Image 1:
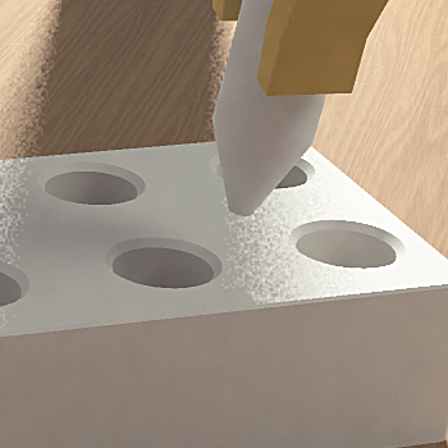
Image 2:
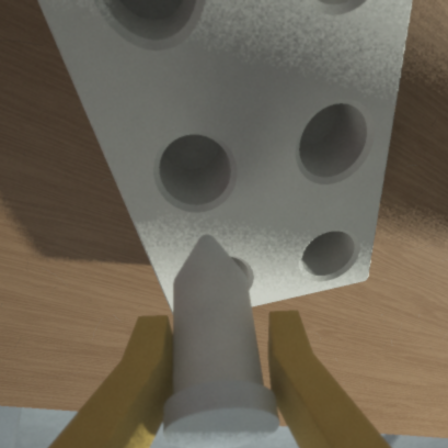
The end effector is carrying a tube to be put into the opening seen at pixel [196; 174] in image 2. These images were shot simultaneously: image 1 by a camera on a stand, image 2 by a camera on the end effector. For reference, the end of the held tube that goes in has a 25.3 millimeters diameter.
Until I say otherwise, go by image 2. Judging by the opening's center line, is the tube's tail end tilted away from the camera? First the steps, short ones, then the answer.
Tip at (207, 241)
50 mm back along its center line: (216, 355)
If it were straight, that would be at (226, 342)
The difference has a component of 12.4 px away from the camera
At about 2.13 px/mm, that's 12.4 / 2.13 = 5.8 mm
Its tail end leans asin(5.8 / 50) = 7° that way, so its tip points toward the camera
So: Yes
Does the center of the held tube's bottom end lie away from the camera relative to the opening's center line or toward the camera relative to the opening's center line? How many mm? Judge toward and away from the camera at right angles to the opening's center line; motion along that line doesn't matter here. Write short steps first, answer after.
Image 2: tip at (207, 241), opening at (196, 174)
Image 1: tip at (240, 210), opening at (163, 262)
Let g be the gap along the axis, d the offset away from image 2's camera, and s the offset to the right in image 2
s ≈ -0.7 mm
In image 2 it looks 23.0 mm out along the axis: 0.43 g + 0.9 d + 0.01 s = 23.0
In image 1 it looks 14.9 mm out along the axis: 0.9 g + 0.16 d + 0.4 s = 14.9
Solving: g = 13.5 mm, d = 19.1 mm
So: Away, 19.1 mm
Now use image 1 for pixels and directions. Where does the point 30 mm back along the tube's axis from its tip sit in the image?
(269, 102)
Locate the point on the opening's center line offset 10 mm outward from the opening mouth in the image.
(166, 226)
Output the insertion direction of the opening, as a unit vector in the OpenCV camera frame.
[-0.03, 0.89, 0.45]
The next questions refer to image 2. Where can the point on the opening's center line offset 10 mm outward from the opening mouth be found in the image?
(198, 188)
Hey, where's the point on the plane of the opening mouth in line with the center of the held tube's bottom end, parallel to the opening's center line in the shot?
(203, 221)
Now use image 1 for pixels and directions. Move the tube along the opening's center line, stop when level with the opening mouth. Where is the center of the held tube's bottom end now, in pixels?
(235, 258)
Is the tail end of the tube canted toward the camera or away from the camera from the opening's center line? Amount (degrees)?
Toward, 1 degree
